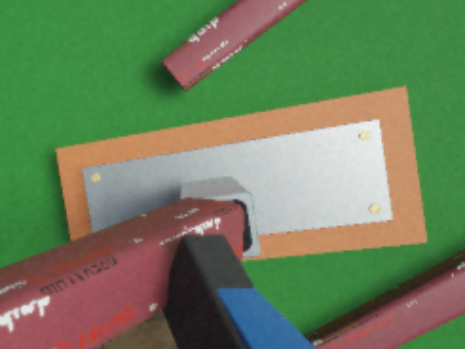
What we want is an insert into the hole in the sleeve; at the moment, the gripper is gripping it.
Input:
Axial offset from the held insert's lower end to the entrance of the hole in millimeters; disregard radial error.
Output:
Unclear when looking along the axis: roughly 41 to 65 mm. A side view would settle it.
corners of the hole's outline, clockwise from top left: [187, 205], [245, 197], [253, 251], [195, 257]
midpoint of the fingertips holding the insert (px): [42, 269]
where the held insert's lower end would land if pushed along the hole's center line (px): [202, 210]
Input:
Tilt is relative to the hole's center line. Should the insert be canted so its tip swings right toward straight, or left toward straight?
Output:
Left
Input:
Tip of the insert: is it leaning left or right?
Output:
Right.
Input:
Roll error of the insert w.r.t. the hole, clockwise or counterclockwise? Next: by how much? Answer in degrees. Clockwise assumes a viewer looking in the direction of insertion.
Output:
clockwise, 10°
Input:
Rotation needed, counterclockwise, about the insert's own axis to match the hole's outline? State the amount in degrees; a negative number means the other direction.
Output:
10
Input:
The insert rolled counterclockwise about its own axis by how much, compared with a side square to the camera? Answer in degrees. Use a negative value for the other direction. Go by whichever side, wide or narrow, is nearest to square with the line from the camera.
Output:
-32
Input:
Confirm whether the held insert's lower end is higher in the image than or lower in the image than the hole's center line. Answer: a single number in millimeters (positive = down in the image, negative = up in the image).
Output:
-5.5
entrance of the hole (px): [220, 228]
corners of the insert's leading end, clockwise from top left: [176, 196], [244, 201], [242, 268], [176, 258]
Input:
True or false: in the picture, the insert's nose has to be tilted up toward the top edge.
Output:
False
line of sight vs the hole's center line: 9°
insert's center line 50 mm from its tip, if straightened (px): [219, 270]
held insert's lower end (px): [208, 231]
